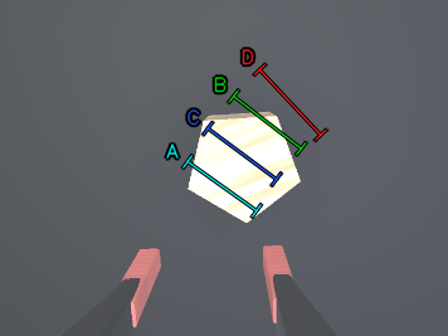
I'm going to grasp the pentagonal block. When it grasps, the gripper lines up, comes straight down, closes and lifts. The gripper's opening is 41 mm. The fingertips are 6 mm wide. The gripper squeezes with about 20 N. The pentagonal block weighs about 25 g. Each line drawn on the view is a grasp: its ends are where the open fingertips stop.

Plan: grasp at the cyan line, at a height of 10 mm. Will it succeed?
Yes.
